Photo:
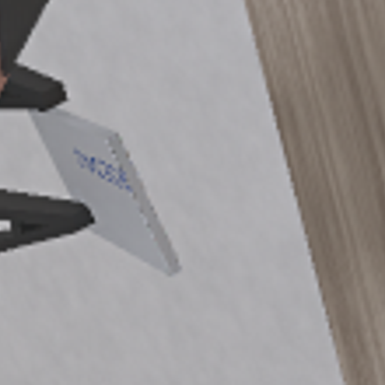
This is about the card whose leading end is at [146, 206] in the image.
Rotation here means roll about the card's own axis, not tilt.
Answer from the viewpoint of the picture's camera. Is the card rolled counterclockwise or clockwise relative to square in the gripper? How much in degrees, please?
counterclockwise, 12°
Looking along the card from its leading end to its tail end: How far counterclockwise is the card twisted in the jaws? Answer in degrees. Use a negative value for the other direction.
+12
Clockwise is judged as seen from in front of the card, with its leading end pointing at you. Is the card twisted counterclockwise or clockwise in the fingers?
counterclockwise
